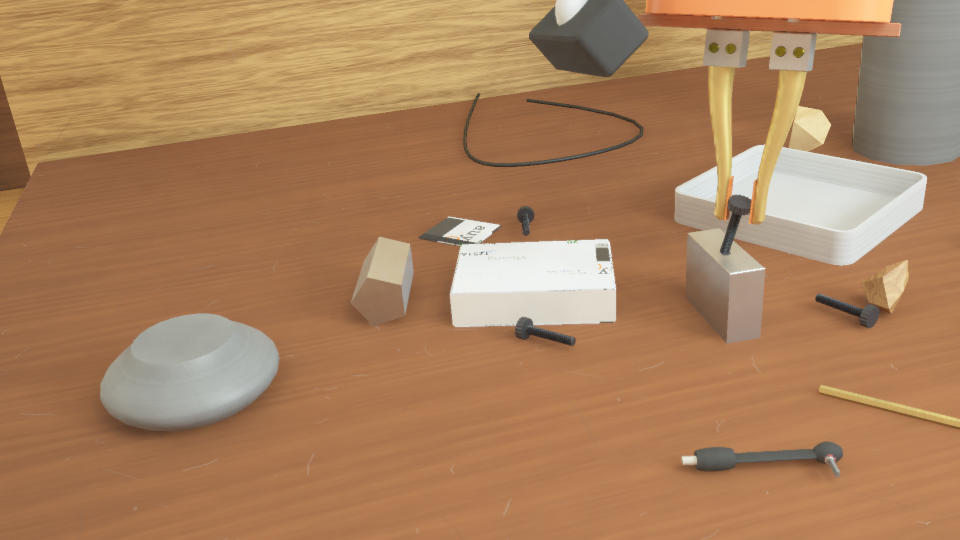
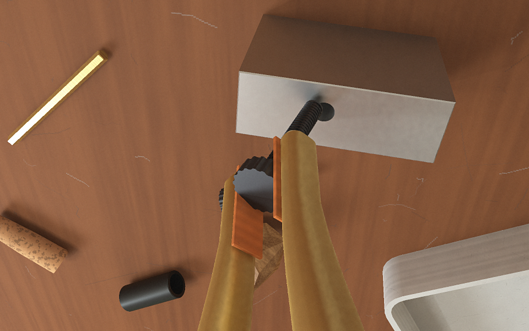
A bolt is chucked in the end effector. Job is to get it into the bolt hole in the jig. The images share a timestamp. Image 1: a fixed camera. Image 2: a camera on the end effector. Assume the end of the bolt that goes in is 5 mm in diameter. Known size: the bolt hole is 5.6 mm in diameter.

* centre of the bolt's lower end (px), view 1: (724, 252)
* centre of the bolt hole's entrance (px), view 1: (725, 253)
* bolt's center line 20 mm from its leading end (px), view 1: (734, 221)
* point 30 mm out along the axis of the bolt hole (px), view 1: (728, 199)
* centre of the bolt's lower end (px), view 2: (314, 107)
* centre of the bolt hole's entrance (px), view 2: (323, 112)
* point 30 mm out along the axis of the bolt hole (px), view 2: (315, 186)
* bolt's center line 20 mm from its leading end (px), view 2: (282, 155)
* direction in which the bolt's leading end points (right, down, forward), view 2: [0.42, -0.61, 0.67]
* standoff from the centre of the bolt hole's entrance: 2.0 mm
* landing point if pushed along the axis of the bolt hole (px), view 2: (314, 103)
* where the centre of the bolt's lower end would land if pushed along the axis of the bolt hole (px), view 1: (724, 255)
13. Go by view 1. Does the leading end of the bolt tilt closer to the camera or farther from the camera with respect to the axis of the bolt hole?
farther
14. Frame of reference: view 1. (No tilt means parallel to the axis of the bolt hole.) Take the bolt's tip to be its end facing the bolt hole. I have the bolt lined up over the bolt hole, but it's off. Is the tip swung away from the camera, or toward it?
Away from the camera.
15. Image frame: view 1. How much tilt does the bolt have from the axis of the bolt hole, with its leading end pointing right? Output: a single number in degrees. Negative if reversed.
-12.2
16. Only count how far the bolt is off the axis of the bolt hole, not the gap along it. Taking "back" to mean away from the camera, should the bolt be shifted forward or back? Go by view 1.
back
